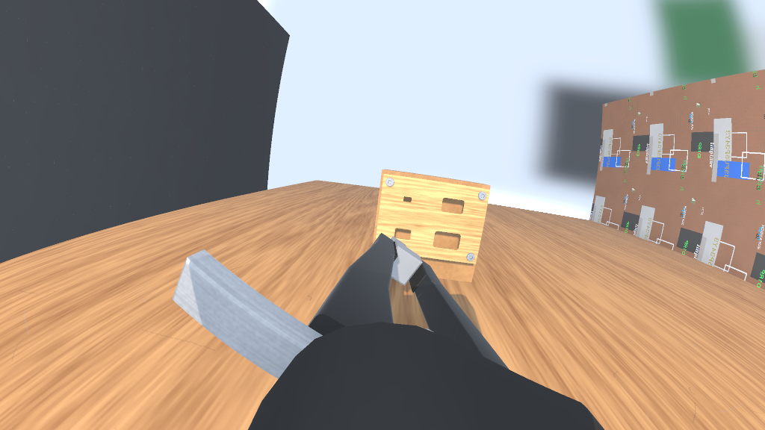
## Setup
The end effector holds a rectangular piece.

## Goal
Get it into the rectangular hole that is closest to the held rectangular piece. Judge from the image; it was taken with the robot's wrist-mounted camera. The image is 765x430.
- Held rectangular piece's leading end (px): [396, 244]
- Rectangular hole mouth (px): [402, 234]
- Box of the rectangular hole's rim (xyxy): [394, 228, 411, 240]
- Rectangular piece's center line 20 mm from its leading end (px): [398, 253]
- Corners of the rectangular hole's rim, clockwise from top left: [395, 228], [411, 230], [409, 240], [394, 238]
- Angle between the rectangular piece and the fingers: 0 deg
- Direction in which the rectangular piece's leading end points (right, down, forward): [-0.02, -0.14, 0.99]
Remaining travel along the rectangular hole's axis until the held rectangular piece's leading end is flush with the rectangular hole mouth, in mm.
Unclear when looking along the axis: roughly 17 to 40 mm. A look from the side would settle it.
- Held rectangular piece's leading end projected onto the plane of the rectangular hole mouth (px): [398, 235]
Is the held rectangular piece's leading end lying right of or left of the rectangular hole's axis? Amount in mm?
2.9 mm left
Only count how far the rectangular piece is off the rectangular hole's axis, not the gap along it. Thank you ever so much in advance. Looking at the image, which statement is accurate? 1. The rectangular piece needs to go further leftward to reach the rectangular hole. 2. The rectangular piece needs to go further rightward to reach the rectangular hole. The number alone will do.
2
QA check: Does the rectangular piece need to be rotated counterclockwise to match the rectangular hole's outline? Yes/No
Yes
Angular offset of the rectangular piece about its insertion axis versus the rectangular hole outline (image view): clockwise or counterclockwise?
clockwise
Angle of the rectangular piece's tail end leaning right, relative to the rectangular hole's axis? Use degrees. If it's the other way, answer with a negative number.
7
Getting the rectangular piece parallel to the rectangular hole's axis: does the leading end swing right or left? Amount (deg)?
7 deg right
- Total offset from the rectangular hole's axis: 2.9 mm
